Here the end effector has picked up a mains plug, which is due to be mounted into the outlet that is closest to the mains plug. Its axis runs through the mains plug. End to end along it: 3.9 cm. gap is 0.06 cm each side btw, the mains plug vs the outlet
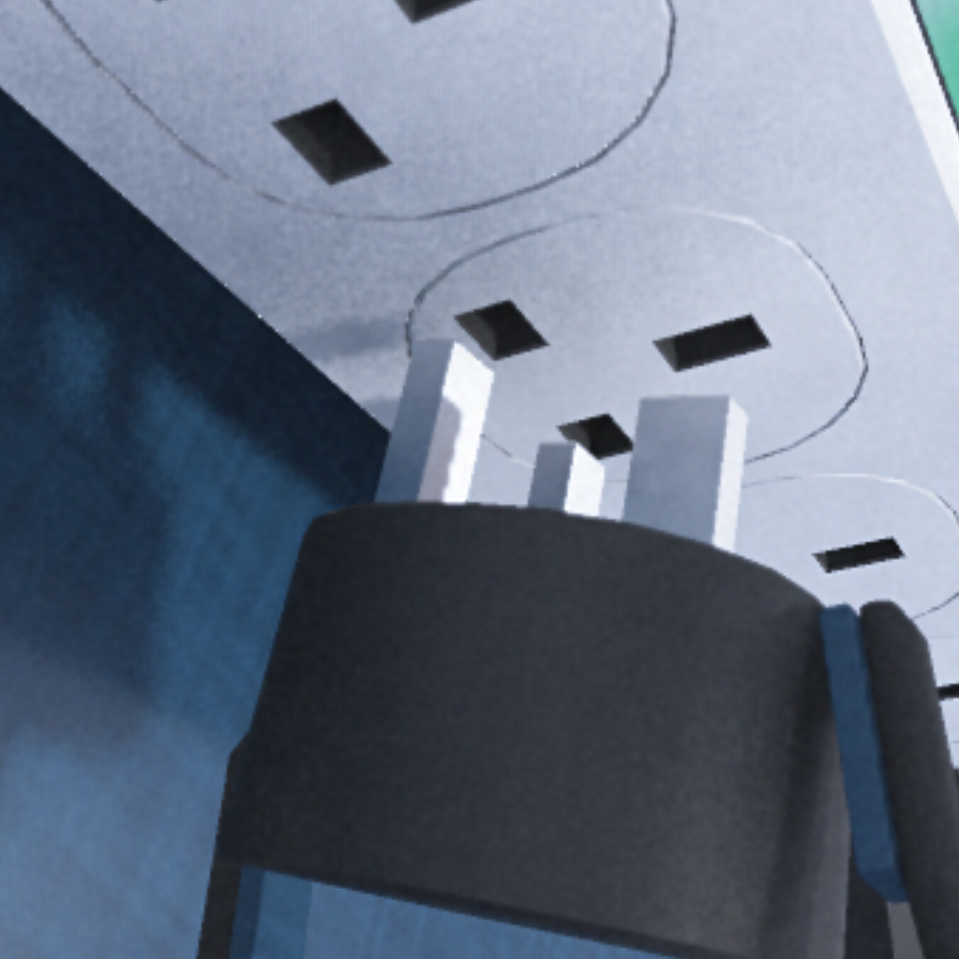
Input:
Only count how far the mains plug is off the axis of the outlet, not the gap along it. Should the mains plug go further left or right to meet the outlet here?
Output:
right

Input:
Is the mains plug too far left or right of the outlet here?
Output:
left

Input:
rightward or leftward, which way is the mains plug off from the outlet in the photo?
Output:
leftward

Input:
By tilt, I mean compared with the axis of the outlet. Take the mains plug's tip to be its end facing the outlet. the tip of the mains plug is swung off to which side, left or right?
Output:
right

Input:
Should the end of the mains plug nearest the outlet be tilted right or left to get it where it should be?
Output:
left

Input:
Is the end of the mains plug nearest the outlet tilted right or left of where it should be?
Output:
right

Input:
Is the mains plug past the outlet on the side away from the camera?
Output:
No

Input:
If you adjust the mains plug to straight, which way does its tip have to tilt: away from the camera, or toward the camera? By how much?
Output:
Away from the camera, 10 degrees

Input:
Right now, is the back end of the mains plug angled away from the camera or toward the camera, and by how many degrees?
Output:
Away from the camera, 10 degrees

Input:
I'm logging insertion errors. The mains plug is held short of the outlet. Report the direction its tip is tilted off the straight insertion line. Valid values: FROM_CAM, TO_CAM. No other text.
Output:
TO_CAM
